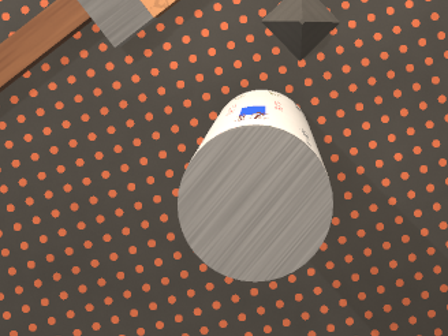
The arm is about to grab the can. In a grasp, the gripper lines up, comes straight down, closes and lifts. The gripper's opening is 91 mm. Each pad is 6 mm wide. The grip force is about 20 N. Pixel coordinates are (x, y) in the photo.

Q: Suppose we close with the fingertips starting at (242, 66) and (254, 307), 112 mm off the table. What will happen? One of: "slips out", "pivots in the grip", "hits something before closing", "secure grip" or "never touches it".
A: secure grip
